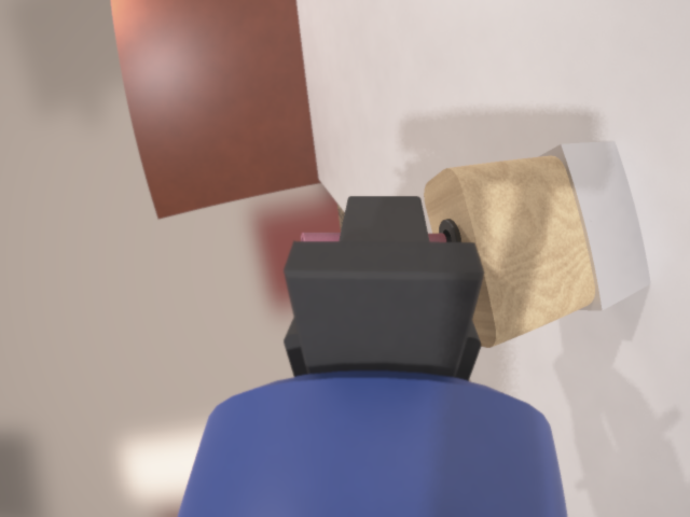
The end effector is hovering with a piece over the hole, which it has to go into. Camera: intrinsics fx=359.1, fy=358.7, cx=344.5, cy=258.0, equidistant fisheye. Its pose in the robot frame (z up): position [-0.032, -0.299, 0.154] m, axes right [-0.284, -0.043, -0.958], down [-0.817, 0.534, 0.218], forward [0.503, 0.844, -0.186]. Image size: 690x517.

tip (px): (441, 241)
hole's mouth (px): (447, 238)
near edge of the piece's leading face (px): (446, 240)
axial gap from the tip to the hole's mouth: 3.1 mm
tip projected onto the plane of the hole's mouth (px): (449, 239)

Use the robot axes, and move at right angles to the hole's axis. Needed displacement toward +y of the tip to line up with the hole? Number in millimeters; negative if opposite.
0.7

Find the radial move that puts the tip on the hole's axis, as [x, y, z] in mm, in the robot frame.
[1.3, 0.7, 0.0]

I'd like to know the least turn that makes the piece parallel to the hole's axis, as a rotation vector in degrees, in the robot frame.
[-12, -5, 0]

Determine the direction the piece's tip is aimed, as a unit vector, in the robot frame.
[-0.09, 0.21, -0.97]

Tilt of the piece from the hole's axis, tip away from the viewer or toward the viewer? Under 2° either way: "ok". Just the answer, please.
away

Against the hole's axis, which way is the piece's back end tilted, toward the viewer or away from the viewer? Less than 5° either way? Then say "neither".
toward
